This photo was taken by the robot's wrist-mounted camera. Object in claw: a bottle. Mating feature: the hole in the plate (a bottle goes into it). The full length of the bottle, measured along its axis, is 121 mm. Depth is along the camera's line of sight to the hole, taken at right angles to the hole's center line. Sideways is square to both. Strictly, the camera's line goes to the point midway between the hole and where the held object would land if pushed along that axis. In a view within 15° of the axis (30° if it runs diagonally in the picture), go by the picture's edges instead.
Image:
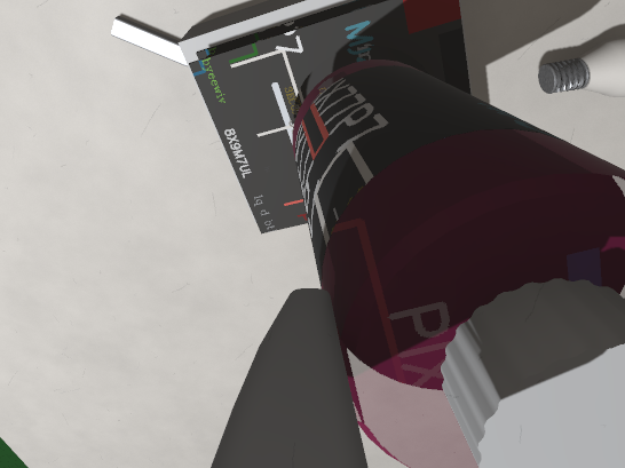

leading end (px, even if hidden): (370, 137)
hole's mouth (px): (364, 114)
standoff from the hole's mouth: 29 mm
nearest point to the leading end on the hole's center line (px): (376, 144)
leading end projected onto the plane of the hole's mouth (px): (359, 108)
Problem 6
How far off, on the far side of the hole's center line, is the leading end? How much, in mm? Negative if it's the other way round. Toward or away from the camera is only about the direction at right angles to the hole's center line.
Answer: -4
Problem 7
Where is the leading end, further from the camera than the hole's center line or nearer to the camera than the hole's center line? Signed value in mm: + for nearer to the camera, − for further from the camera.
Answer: 4
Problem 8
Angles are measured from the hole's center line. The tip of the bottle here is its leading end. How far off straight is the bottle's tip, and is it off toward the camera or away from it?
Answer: 6.9°, away from the camera
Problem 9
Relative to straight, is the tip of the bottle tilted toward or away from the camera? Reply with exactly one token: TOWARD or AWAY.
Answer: AWAY
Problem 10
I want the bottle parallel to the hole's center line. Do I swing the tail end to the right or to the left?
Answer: left
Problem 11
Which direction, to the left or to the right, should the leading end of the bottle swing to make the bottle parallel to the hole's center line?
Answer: right
